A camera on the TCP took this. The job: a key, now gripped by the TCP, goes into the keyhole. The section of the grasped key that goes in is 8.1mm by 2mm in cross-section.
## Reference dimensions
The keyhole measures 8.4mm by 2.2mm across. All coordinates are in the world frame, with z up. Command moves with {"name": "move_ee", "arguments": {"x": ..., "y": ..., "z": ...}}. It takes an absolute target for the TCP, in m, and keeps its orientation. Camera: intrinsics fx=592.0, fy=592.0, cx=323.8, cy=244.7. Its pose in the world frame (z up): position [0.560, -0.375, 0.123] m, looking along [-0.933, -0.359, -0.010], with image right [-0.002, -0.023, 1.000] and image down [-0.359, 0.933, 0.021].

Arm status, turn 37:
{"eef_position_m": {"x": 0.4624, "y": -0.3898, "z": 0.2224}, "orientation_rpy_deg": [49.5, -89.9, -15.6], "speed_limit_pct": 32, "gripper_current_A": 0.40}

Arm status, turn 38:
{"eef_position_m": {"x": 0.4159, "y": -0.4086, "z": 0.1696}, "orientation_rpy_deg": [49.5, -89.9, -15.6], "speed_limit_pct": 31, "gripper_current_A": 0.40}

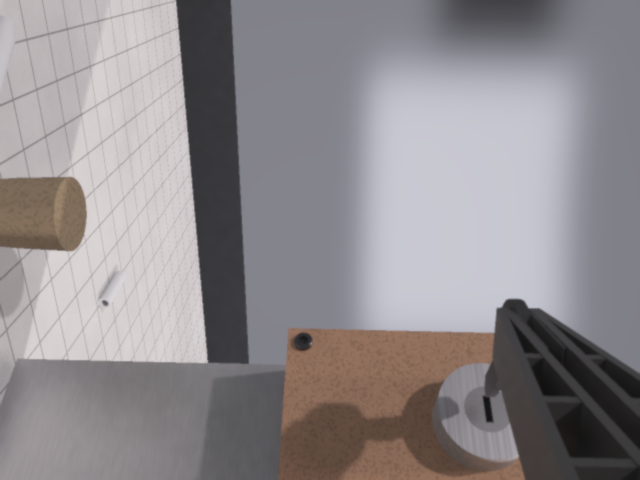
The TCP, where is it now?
{"x": 0.4159, "y": -0.4086, "z": 0.1696}
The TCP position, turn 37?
{"x": 0.4624, "y": -0.3898, "z": 0.2224}
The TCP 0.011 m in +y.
{"name": "move_ee", "arguments": {"x": 0.4159, "y": -0.3976, "z": 0.1696}}
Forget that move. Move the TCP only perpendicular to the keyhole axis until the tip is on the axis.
{"name": "move_ee", "arguments": {"x": 0.4162, "y": -0.4075, "z": 0.1713}}
